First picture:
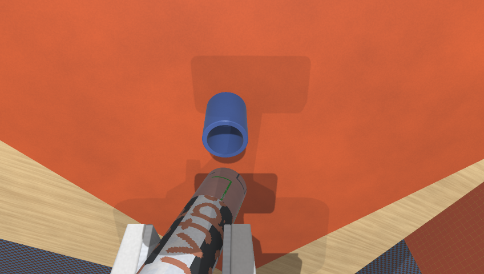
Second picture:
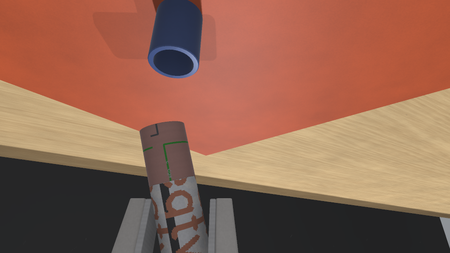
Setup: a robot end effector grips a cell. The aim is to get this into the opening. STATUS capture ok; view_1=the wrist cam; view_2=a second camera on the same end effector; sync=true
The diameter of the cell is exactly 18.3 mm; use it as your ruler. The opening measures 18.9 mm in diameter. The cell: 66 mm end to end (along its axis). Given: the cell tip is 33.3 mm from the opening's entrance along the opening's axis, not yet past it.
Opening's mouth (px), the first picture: (225, 140)
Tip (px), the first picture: (225, 186)
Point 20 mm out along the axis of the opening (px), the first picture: (224, 165)
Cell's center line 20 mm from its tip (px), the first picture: (210, 213)
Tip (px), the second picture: (162, 127)
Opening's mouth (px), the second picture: (173, 63)
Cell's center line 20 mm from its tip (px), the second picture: (171, 174)
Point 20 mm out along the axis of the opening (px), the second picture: (168, 99)
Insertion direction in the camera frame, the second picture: [0.02, -0.90, 0.43]
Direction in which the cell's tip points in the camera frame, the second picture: [-0.23, -0.96, 0.17]
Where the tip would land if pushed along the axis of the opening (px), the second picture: (171, 63)
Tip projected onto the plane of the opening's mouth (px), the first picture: (227, 140)
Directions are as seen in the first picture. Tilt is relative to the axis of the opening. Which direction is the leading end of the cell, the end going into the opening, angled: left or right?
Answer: right
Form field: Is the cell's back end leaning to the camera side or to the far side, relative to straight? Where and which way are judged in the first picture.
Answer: The back end leans 14.5° to the camera side.
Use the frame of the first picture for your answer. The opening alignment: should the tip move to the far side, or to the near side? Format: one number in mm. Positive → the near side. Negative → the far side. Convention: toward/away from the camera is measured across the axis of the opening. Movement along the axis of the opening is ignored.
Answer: -0.1
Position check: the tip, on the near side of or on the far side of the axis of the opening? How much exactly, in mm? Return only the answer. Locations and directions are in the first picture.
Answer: 0.1 mm to the near side
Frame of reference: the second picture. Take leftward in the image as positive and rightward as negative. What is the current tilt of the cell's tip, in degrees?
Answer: 17.9°
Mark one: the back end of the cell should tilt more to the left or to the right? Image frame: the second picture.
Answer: left
